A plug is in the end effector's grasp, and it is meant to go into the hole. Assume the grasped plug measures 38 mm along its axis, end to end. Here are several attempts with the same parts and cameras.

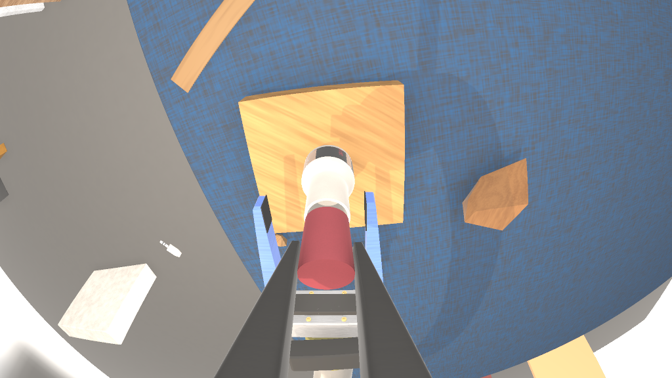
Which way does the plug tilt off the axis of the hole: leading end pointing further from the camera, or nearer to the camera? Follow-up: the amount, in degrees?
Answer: nearer, 11.6°

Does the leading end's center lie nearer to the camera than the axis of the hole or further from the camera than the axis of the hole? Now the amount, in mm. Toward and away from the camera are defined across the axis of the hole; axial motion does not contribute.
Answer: nearer, 14.2 mm

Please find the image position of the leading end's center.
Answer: [326, 222]

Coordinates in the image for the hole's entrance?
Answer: [327, 218]

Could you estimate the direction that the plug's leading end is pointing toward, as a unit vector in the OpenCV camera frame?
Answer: [0.00, -0.66, 0.75]

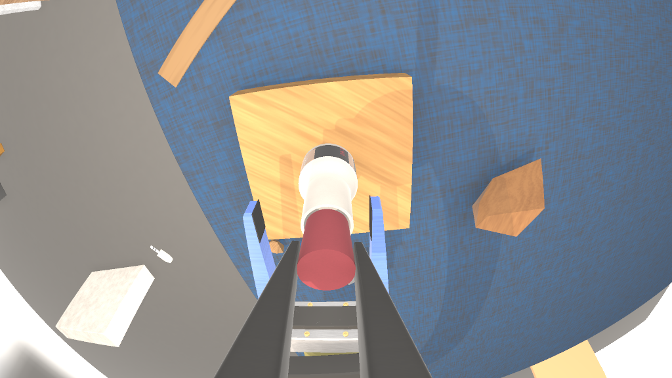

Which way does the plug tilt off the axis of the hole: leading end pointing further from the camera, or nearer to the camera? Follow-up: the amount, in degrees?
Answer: 0.0°

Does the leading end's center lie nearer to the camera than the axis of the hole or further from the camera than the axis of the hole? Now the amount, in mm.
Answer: 0.0 mm

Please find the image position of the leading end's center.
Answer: [327, 226]

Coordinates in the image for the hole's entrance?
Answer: [327, 226]

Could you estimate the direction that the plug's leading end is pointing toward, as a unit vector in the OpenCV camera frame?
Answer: [0.00, -0.50, 0.87]

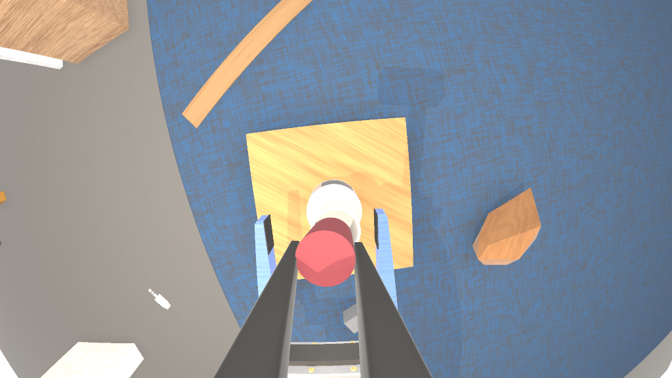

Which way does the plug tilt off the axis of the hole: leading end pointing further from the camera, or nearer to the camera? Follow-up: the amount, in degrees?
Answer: further, 2.9°

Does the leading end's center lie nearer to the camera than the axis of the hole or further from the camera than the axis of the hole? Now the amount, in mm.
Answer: further, 1.6 mm

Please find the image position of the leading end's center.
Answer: [331, 238]

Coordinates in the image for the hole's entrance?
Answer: [335, 232]

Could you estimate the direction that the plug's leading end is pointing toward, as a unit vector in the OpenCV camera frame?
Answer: [0.08, -0.12, 0.99]

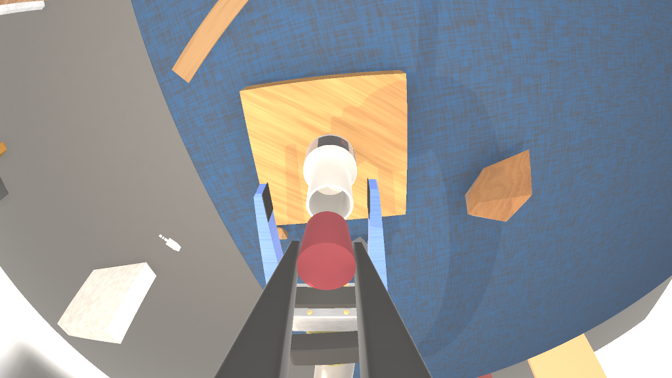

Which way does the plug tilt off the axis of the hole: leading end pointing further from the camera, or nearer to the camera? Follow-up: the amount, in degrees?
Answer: further, 7.7°

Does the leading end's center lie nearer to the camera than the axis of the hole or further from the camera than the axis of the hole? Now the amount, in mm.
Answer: further, 2.1 mm

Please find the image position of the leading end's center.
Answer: [327, 230]

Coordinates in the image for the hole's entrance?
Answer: [329, 205]

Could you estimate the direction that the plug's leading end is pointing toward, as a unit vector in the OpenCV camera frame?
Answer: [0.00, -0.38, 0.93]

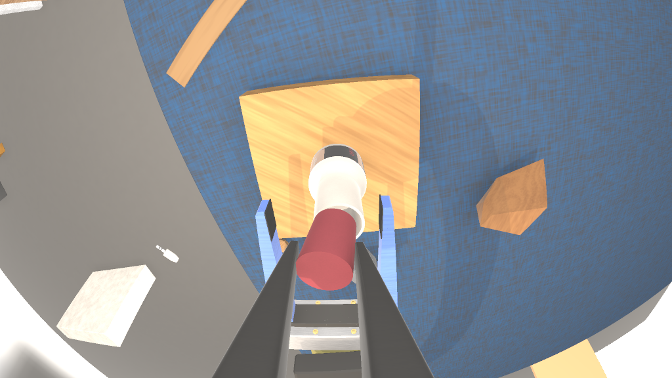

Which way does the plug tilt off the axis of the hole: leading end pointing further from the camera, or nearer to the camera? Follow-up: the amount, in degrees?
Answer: nearer, 3.0°

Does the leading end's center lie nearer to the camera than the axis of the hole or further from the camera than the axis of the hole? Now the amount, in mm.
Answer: nearer, 2.6 mm

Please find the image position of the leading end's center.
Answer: [334, 225]

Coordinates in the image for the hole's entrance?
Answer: [339, 224]

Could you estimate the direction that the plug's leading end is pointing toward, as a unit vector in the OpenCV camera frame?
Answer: [0.16, -0.54, 0.83]

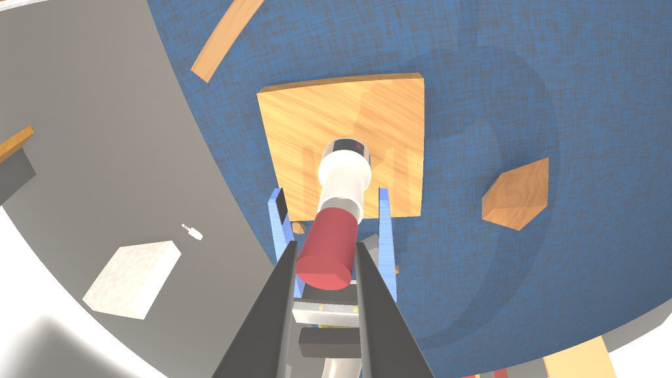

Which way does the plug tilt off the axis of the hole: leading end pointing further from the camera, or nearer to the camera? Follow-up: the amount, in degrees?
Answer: nearer, 4.8°

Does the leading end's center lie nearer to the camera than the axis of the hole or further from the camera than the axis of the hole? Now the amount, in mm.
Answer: nearer, 13.5 mm

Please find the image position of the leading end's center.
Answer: [336, 223]

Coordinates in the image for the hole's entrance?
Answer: [340, 213]

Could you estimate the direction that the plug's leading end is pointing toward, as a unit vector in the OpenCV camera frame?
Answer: [0.20, -0.61, 0.77]

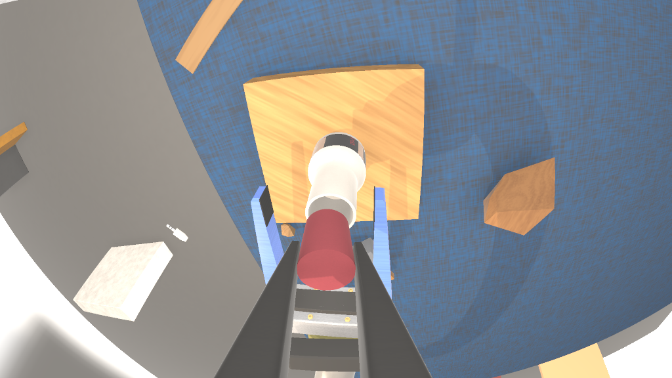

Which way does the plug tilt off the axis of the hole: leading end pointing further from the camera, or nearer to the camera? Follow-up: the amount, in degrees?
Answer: further, 3.9°

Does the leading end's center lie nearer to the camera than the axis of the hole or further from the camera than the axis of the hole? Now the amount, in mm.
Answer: further, 2.4 mm

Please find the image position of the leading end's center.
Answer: [327, 226]

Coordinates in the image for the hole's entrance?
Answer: [330, 214]

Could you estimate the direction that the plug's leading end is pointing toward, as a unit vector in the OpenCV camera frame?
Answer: [0.00, -0.50, 0.87]

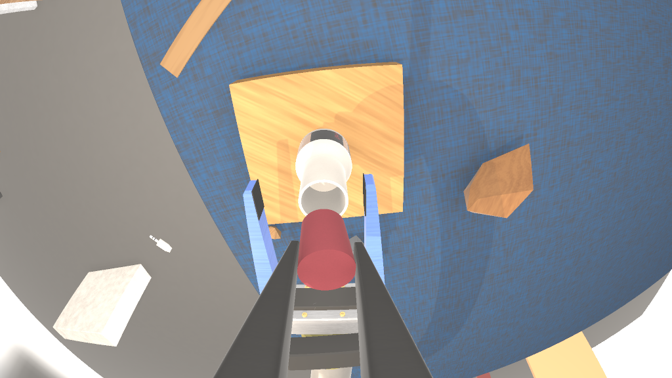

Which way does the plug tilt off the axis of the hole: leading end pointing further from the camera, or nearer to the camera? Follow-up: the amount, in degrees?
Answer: nearer, 0.2°

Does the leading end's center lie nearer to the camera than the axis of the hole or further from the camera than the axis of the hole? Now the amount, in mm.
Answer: further, 7.4 mm

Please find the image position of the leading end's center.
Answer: [323, 226]

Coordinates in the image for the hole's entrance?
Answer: [323, 201]

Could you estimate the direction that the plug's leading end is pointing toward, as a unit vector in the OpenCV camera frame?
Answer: [-0.08, -0.50, 0.86]
